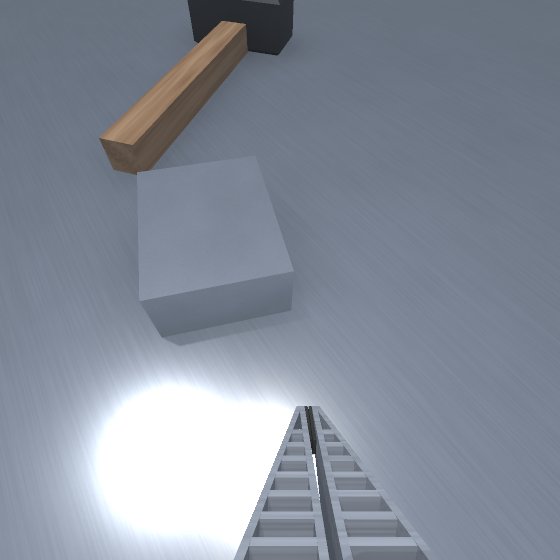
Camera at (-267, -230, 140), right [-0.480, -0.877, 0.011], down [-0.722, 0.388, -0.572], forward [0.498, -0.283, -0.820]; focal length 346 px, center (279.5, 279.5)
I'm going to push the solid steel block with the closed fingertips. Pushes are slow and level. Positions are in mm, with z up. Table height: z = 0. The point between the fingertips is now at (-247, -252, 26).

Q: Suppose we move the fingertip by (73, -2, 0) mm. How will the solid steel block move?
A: It slides along with almost no turn.

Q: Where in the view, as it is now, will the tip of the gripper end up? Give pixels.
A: (222, 252)

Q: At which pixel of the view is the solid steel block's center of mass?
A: (212, 239)

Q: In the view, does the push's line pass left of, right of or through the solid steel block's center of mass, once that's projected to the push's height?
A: Through it
